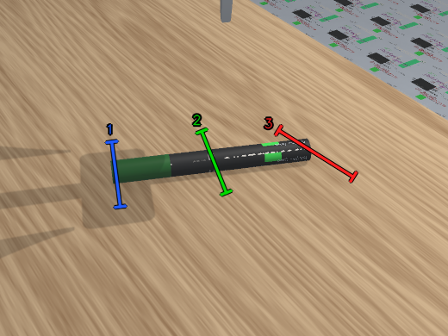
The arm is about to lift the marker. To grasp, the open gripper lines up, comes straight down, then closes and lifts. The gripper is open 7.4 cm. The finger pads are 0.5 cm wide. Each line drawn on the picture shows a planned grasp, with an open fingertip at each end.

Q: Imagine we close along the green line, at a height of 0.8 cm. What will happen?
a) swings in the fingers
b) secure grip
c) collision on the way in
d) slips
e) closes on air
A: b
